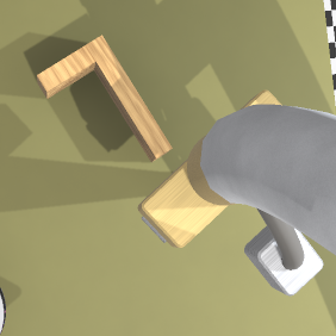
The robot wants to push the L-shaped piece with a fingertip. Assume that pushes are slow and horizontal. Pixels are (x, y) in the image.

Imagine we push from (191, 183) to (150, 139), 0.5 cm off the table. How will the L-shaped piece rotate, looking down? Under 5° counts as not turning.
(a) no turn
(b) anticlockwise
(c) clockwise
a
